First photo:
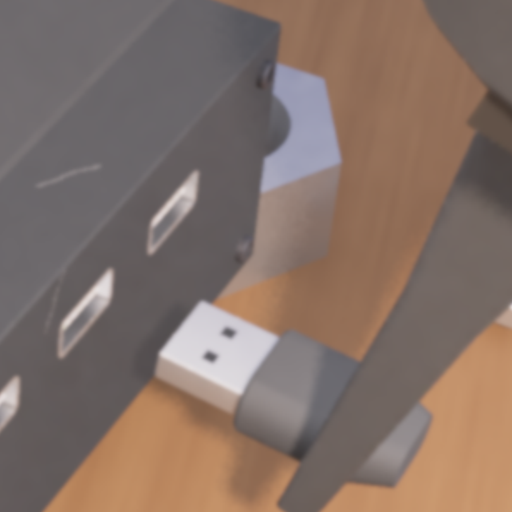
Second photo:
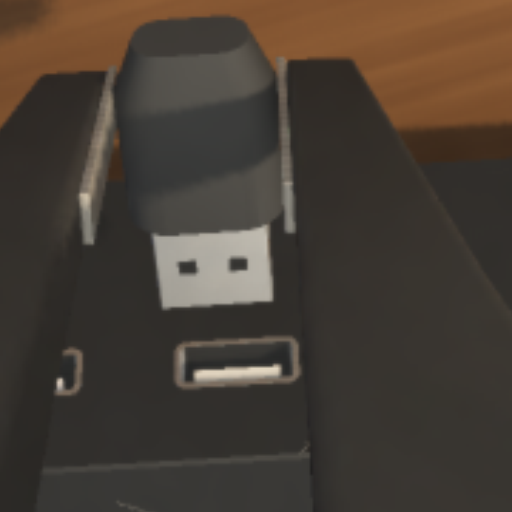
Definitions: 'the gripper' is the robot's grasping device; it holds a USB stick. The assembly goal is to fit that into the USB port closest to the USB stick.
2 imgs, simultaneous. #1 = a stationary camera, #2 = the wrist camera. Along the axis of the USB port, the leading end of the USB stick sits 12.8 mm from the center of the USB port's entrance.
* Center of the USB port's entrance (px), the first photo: (85,312)
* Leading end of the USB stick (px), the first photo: (177,337)
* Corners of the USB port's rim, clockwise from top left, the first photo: (110,271), (108,300), (61,354), (62,325)
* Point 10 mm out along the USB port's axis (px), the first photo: (152,341)
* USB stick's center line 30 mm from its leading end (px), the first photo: (390,440)
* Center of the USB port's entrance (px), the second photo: (236,362)
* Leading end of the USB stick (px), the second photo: (217,291)
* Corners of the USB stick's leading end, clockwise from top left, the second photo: (162,281), (272,273), (273,302), (161,310)
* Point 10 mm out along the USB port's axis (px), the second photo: (231,302)
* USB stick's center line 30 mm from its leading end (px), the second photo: (192,62)
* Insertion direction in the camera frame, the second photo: [0.04, 0.80, 0.59]
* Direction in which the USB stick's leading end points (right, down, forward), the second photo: [0.05, 0.85, 0.52]
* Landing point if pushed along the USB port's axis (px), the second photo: (225,369)
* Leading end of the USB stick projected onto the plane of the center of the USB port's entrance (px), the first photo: (91,301)

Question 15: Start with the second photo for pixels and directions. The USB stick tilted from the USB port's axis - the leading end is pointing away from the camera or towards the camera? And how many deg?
Towards, 5 degrees

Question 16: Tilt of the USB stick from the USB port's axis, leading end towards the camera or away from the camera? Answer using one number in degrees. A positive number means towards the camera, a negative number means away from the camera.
5

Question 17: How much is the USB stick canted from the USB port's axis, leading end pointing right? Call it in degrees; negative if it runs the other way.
0

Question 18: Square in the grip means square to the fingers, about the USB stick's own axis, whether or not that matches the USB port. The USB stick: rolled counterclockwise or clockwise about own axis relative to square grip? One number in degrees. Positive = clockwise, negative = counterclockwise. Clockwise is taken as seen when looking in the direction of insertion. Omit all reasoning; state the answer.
0

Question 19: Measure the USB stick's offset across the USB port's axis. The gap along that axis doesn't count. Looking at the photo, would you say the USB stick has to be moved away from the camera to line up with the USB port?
Yes

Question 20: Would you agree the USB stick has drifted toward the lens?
Yes

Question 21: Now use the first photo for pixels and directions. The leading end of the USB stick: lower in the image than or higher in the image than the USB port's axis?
Higher

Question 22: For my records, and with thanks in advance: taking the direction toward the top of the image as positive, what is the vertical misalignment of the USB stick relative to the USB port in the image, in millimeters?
+1.7 mm
